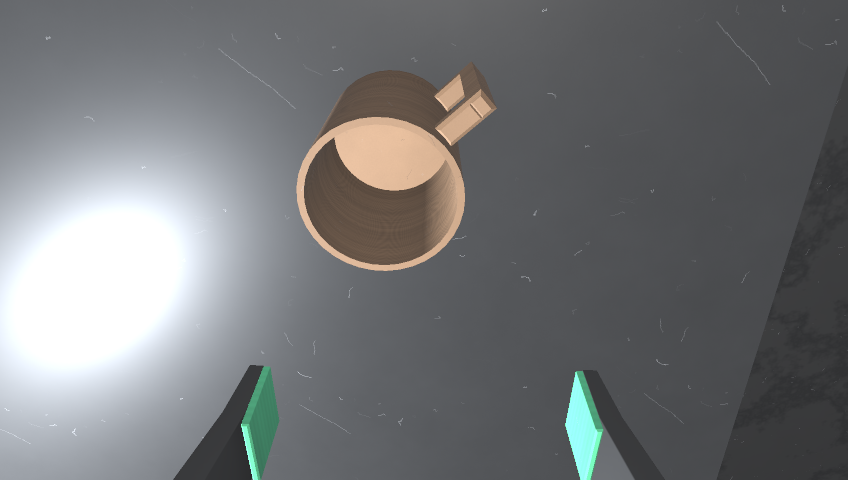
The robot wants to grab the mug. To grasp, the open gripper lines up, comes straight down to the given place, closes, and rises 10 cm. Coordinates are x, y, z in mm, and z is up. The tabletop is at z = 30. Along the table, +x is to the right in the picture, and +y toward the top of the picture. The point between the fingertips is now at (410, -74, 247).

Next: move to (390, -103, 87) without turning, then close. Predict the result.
It slips out as the fingers close.
